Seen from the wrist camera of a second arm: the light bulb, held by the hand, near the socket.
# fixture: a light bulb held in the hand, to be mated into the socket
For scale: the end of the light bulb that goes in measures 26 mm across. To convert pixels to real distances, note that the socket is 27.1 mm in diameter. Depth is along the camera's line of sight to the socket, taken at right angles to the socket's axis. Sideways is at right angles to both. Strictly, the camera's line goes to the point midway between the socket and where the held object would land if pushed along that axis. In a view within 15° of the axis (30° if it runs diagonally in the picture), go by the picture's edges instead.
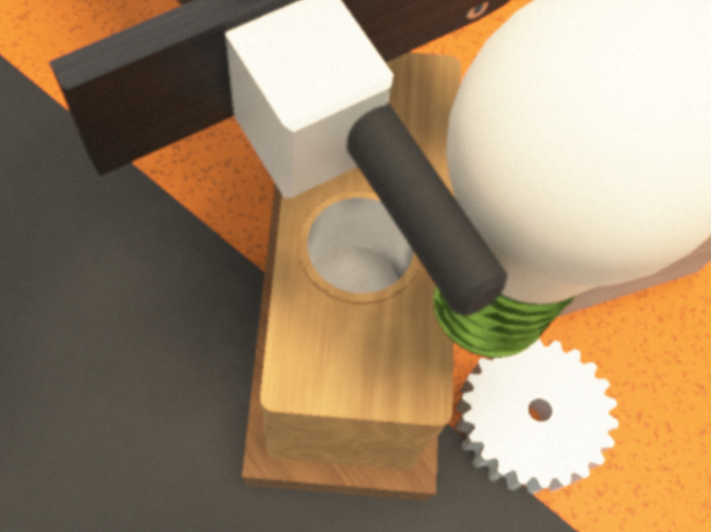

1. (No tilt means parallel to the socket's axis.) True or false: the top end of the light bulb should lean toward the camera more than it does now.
True
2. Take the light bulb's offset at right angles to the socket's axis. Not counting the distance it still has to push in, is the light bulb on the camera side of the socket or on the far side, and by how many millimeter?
On the camera side, 15.0 mm.
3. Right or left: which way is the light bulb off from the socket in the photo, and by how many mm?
Right, 33.2 mm
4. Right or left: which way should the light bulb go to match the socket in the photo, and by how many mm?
Left, 33.2 mm
